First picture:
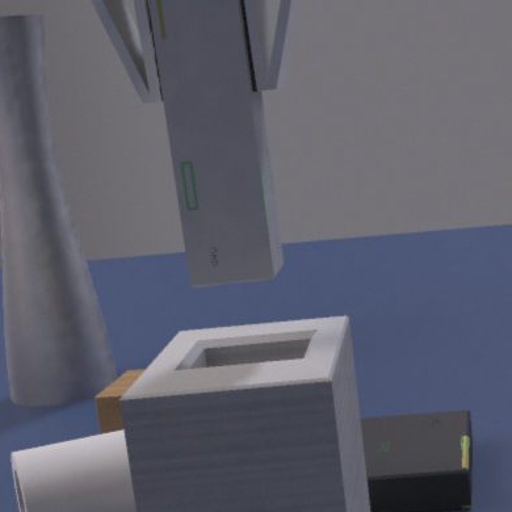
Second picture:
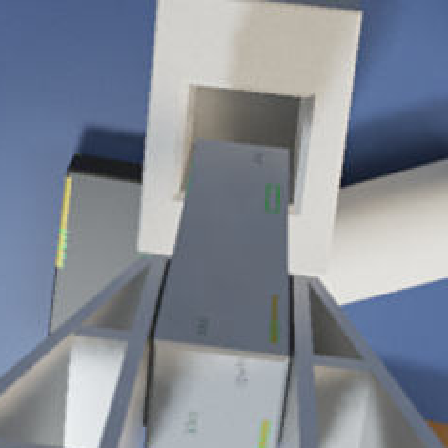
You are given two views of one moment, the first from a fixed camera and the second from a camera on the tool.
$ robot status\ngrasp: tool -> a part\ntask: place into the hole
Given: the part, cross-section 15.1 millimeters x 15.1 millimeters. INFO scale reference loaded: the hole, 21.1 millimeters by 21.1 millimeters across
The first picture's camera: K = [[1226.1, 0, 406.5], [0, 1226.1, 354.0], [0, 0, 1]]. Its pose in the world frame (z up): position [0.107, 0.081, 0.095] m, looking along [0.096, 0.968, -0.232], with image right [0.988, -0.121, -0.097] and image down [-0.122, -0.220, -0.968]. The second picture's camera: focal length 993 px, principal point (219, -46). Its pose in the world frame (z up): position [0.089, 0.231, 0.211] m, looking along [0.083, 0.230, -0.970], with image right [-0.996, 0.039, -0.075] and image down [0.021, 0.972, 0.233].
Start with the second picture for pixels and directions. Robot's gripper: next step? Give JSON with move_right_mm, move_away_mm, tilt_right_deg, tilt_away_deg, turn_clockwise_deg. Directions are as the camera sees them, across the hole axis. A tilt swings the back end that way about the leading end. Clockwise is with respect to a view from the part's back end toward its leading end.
{"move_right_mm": -0.3, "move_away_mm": -0.2, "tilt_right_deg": 0, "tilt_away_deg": 0, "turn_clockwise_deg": 0}
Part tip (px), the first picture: (238, 276)
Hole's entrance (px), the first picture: (249, 348)
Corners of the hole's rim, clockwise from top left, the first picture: (203, 341), (310, 331), (300, 357), (183, 367)
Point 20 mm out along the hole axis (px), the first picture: (235, 242)
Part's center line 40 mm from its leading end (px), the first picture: (208, 54)
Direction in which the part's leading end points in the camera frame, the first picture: [0.10, 0.97, 0.23]
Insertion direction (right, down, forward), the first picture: [0.10, 0.97, 0.23]
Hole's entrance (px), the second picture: (241, 148)
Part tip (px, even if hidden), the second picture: (238, 184)
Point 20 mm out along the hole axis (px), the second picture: (234, 201)
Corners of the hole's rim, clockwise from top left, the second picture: (188, 86), (307, 100), (293, 208), (178, 194)
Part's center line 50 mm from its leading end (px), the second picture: (217, 380)
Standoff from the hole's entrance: 14 mm
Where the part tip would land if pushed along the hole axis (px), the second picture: (243, 149)
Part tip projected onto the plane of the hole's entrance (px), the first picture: (248, 348)
